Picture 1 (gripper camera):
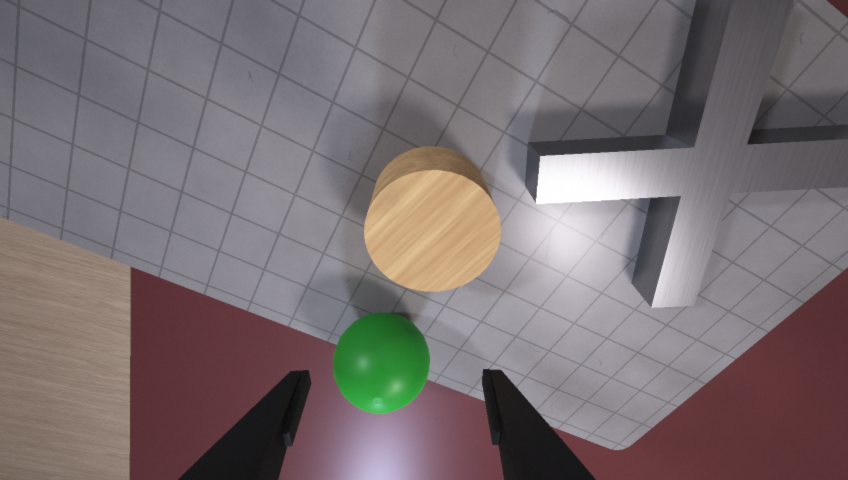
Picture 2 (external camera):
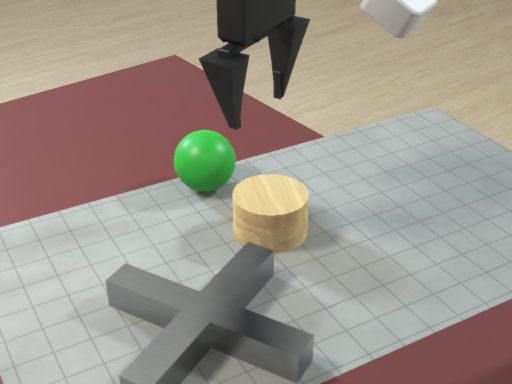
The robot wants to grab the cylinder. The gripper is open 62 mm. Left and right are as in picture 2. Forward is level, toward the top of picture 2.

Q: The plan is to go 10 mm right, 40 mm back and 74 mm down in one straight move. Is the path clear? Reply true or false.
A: false
